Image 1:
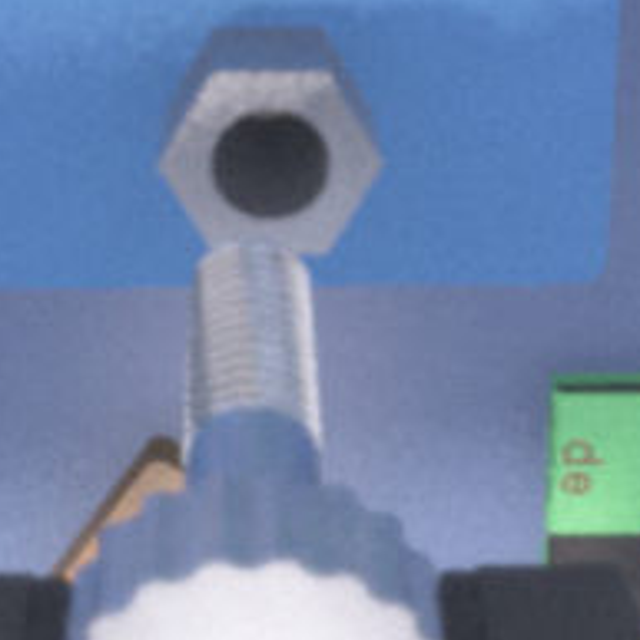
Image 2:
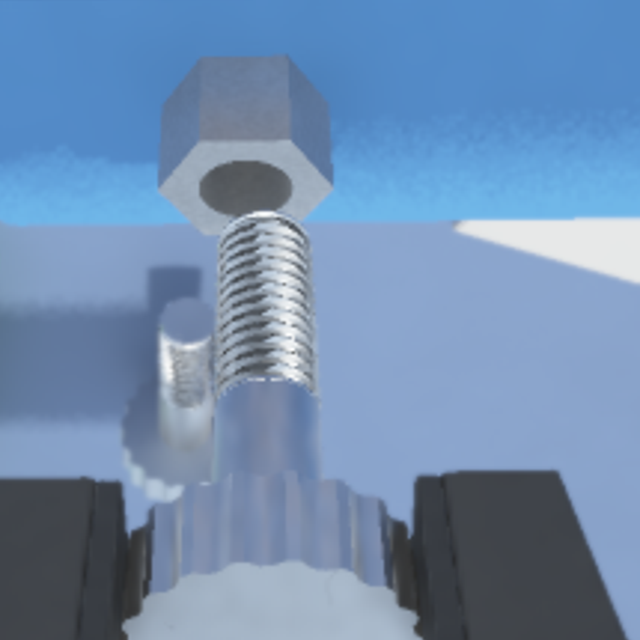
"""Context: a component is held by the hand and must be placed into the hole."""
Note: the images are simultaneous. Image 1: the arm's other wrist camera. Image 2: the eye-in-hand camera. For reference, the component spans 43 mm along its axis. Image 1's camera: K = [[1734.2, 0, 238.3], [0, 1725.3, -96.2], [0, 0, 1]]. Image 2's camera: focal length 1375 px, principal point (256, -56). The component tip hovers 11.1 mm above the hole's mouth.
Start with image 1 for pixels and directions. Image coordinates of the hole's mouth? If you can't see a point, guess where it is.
(270, 164)
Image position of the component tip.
(249, 283)
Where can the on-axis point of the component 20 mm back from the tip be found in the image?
(252, 448)
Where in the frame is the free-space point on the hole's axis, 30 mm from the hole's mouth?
(278, 331)
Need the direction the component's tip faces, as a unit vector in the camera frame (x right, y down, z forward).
[0.00, -0.40, 0.92]
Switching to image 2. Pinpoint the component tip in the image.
(264, 241)
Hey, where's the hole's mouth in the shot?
(245, 189)
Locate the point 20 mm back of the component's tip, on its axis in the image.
(267, 401)
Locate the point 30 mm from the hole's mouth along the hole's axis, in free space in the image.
(247, 439)
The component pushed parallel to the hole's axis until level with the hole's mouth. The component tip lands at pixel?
(263, 156)
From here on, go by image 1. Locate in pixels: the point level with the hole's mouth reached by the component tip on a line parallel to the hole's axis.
(248, 225)
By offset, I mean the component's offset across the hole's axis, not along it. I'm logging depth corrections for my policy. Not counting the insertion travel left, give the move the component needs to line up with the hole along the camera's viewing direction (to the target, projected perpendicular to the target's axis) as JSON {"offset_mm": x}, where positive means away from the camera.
{"offset_mm": -5.8}
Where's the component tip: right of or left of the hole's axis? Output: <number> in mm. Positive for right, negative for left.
-2.1
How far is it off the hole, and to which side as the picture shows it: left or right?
2.1 mm to the left
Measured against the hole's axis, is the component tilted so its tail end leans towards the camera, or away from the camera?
Away
